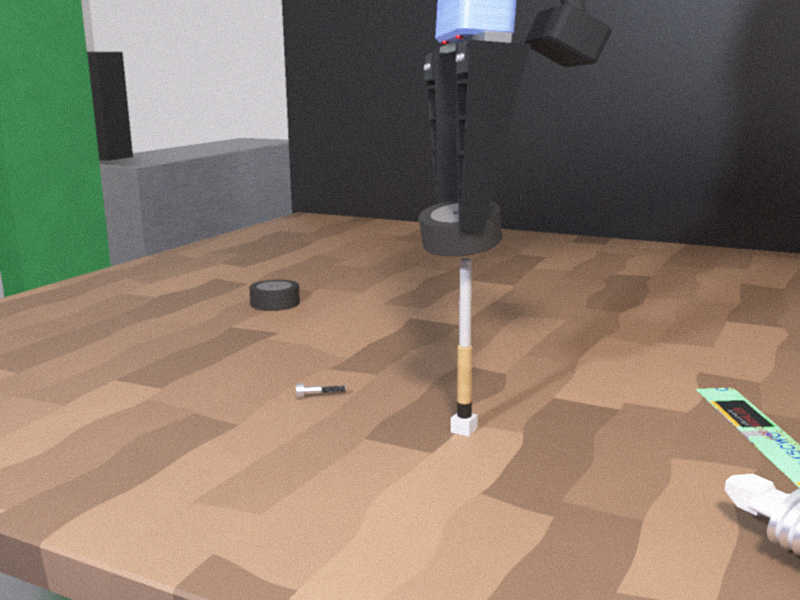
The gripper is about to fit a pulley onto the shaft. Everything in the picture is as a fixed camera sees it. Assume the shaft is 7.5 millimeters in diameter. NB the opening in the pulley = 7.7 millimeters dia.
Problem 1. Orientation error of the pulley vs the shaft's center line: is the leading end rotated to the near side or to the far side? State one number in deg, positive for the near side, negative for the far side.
-9
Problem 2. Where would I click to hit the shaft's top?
(465, 259)
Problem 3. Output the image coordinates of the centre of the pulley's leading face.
(462, 241)
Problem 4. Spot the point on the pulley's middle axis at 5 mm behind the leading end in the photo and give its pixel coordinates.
(461, 234)
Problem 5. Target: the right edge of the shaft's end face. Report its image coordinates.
(471, 259)
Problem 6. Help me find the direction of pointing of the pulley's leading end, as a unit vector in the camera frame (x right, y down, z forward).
[0.13, 0.90, 0.41]
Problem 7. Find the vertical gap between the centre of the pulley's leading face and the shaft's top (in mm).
11.0
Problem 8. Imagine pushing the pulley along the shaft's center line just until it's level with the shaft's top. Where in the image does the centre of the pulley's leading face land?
(462, 258)
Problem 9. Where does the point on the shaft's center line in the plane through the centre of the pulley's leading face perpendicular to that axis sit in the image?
(466, 242)
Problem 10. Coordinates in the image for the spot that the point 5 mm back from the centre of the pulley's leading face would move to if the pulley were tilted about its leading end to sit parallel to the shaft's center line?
(462, 234)
